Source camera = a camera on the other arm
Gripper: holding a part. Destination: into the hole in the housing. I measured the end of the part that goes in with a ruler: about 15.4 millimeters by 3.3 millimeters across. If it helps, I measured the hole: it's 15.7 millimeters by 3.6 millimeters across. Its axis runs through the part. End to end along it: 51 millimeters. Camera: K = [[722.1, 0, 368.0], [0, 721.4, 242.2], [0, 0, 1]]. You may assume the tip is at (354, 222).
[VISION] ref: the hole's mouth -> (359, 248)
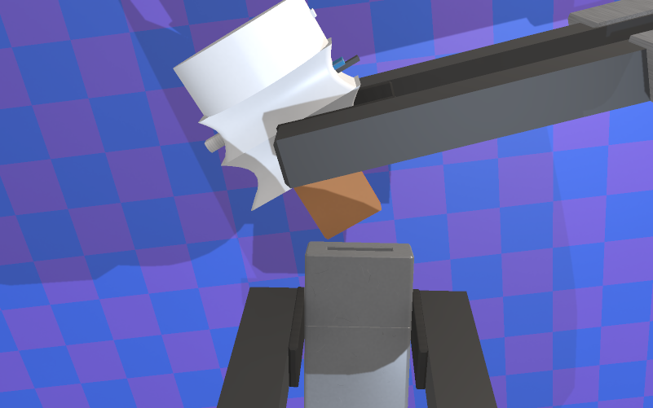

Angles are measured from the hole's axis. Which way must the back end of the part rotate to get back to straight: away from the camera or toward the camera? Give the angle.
Away from the camera, 9°
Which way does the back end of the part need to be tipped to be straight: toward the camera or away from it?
The back end needs to be tipped away from the camera.
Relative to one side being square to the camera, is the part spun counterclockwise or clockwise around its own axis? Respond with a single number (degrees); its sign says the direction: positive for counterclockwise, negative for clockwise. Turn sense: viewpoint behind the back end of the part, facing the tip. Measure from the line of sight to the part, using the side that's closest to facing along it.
-8
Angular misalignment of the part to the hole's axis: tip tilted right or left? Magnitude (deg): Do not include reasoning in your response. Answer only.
right, 31°
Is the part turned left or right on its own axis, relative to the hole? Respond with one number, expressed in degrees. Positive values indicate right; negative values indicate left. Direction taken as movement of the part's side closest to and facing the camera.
1
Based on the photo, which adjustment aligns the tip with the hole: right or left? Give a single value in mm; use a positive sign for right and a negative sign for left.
1
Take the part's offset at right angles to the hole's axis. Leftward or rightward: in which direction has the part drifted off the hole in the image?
Leftward
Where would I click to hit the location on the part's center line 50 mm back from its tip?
(239, 34)
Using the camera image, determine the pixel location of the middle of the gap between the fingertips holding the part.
(285, 138)
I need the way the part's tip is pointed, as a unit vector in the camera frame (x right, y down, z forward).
[0.49, 0.80, 0.34]
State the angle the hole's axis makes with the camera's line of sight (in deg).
76°
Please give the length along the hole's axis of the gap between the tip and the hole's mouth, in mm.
6 mm
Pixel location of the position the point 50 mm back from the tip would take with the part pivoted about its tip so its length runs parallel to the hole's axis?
(359, 3)
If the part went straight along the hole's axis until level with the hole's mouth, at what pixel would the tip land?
(353, 248)
